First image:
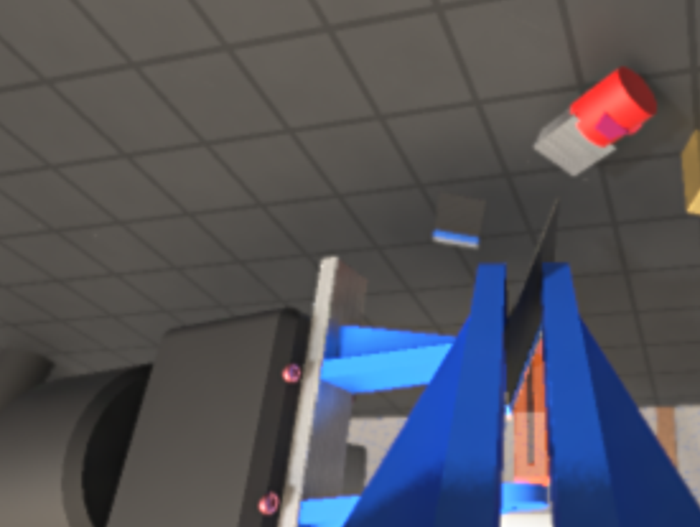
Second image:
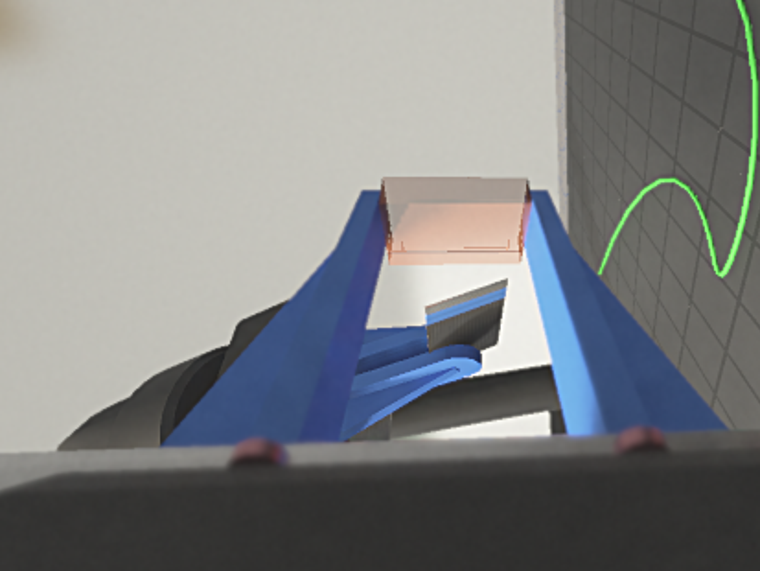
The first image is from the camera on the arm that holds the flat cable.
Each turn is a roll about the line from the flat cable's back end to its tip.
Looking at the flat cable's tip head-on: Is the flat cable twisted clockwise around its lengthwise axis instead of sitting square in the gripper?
no
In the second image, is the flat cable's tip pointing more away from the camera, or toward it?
toward
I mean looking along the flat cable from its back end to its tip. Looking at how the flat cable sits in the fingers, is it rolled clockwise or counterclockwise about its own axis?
clockwise
